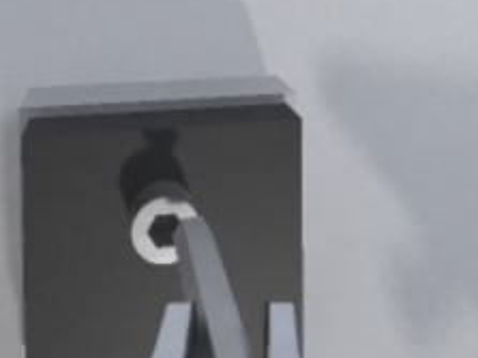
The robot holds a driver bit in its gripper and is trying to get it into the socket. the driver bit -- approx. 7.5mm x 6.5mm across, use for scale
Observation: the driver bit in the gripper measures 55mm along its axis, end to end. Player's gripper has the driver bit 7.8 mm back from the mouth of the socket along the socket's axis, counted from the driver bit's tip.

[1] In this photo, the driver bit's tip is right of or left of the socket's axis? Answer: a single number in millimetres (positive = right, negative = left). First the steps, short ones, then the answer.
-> Leading end at (192, 232), socket at (166, 230)
Gap along the axis ≈ 7.8 mm
Pushed straight in, it lands at (187, 217)
Its miss has a component of 24.3 px right
Scale that way ≈ 5.08 px/mm
Offset = 24.3 / 5.08 = 4.8 mm
So: 4.8

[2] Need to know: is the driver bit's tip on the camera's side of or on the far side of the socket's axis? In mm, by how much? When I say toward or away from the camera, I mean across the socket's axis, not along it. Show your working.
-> Leading end at (192, 232), socket at (166, 230)
Gap along the axis ≈ 7.8 mm
Pushed straight in, it lands at (187, 217)
Its miss has a component of 7.0 px towards the camera
Scale that way ≈ 4.82 px/mm
Offset = 7.0 / 4.82 = 1.5 mm
So: 1.5 mm to the camera's side

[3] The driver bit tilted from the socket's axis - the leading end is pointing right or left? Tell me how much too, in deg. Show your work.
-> Leading end at (192, 232)
30 mm back along its center line: (213, 313)
If it were straight, that would be at (213, 313)
The difference has a component of 0.0 px right
At about 6.72 px/mm, that's 0.0 / 6.72 = 0.0 mm
Its back end leans asin(0.0 / 30) = 0° that way
So: 0 deg

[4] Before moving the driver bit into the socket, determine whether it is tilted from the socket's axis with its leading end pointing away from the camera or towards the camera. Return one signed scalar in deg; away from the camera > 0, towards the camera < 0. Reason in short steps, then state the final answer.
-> If it were straight, the driver bit would be seen about 24° from end-on
It's seen about 24° from end-on
Its back end leans 24 - 24 = 0°
So: 0

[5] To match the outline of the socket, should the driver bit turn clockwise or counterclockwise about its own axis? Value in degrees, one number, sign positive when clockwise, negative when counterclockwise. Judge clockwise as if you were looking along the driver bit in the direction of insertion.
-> 0

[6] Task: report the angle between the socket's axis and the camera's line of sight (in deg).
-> 23

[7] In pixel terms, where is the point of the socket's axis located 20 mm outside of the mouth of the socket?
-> (174, 277)

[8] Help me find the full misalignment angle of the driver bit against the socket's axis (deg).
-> 0
